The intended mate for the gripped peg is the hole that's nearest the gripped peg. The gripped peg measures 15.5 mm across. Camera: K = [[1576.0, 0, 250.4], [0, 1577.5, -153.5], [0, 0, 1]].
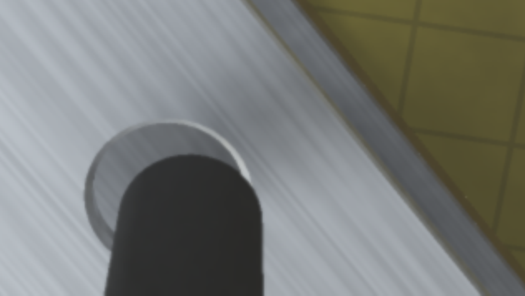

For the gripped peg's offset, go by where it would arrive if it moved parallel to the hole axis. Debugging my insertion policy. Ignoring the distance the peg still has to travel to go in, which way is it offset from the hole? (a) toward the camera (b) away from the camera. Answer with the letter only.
a

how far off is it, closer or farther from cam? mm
closer, 2 mm
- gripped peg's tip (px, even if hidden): [191, 212]
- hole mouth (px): [168, 197]
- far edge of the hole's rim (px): [161, 266]
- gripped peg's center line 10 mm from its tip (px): [187, 258]
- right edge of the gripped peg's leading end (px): [243, 217]
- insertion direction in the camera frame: [0.00, -0.24, 0.97]
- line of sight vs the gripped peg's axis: 27°
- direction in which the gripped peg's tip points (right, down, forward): [0.00, -0.24, 0.97]
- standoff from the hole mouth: 7 mm
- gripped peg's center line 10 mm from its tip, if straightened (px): [187, 258]
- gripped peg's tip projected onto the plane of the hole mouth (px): [193, 182]
